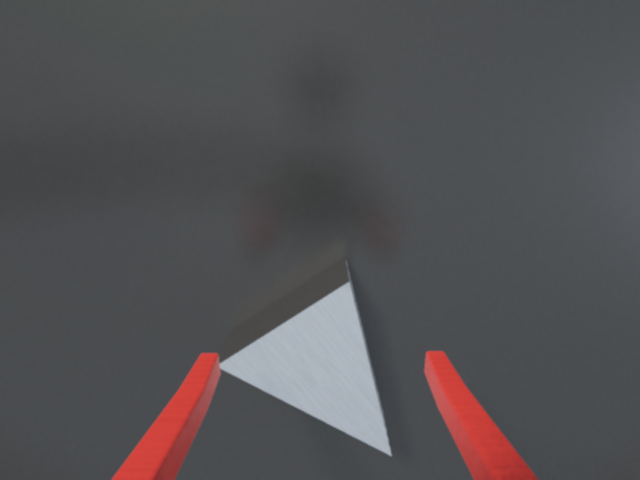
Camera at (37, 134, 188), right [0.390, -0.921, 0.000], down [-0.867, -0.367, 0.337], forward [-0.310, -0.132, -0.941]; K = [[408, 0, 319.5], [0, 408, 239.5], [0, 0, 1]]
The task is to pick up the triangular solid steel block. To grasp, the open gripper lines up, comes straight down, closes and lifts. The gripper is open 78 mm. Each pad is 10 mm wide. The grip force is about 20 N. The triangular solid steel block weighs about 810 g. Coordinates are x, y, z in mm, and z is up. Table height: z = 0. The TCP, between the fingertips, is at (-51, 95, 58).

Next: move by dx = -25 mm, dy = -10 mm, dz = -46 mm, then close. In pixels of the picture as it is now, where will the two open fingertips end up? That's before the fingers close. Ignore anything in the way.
(243, 351) and (397, 350)

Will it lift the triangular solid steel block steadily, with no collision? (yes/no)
no

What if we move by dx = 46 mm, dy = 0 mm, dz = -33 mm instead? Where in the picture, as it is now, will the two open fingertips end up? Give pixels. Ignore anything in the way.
(271, 231) and (456, 229)

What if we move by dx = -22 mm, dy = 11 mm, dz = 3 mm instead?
(173, 403) and (375, 402)
